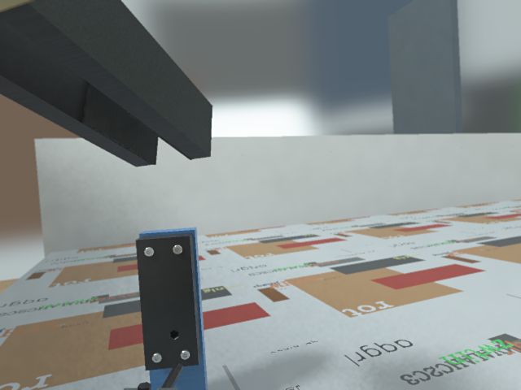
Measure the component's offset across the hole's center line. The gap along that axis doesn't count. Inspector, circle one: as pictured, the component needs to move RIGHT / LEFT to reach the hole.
Left

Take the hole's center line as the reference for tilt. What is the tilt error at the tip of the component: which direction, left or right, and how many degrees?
Right, 8°

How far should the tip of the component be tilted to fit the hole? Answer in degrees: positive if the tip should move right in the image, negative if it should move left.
-8°
